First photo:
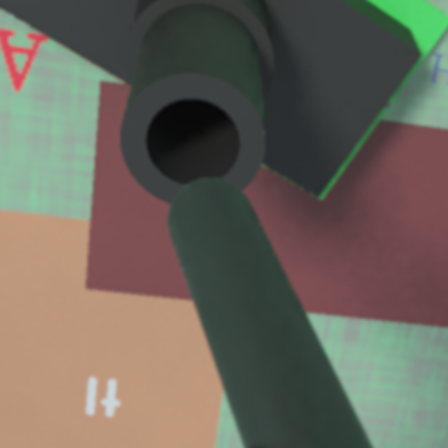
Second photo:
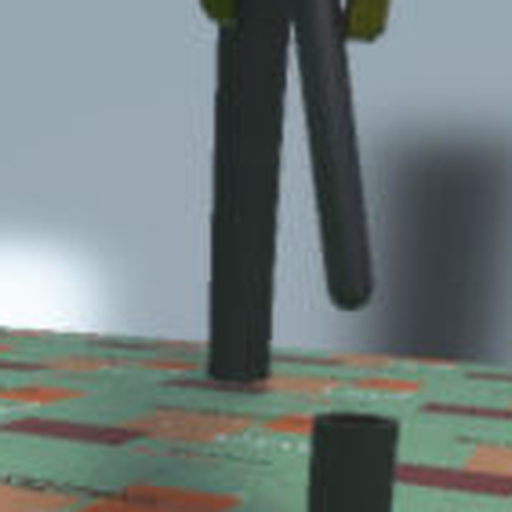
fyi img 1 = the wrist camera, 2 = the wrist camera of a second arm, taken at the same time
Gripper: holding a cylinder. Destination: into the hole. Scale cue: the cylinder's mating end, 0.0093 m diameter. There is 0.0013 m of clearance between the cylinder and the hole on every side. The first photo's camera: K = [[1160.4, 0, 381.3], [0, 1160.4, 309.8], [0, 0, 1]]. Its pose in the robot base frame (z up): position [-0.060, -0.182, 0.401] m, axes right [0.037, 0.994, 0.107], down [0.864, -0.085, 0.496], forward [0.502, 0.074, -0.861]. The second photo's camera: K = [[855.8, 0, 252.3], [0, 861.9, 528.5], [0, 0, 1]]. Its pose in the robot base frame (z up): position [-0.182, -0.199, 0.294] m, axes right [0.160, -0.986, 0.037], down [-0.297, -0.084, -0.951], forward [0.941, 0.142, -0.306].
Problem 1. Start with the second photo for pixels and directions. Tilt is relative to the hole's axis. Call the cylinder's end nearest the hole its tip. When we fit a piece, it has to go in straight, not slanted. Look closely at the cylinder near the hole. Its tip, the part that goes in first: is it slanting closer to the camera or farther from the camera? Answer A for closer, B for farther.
A
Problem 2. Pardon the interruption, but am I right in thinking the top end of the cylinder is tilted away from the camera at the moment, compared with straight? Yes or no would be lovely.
Yes
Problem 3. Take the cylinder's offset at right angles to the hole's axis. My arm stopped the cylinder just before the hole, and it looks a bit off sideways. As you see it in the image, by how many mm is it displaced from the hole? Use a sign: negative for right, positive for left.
+2.1 mm
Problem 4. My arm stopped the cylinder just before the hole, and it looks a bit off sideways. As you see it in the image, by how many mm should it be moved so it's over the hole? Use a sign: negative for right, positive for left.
-2.1 mm
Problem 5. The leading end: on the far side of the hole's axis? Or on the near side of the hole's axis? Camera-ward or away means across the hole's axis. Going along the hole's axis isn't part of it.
near side
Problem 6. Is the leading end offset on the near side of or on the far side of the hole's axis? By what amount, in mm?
near side, 1.3 mm
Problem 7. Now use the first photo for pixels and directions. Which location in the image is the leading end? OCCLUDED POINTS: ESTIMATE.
[203, 203]
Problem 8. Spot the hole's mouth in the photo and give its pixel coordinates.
[193, 142]
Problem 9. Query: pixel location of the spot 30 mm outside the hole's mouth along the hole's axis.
[183, 250]
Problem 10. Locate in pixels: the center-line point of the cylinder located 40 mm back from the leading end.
[291, 410]
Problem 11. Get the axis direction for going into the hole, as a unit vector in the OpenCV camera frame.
[-0.11, -0.50, 0.86]
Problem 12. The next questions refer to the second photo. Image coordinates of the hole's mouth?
[355, 419]
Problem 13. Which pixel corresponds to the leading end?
[353, 310]
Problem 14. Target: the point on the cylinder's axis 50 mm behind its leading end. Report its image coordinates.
[319, 30]
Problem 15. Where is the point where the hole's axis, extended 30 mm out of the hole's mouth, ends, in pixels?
[367, 267]
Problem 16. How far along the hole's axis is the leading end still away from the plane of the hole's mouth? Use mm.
21.7 mm
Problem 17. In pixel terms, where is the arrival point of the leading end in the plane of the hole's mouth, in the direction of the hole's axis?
[345, 420]
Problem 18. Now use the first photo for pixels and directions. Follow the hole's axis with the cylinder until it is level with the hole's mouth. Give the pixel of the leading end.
[208, 130]
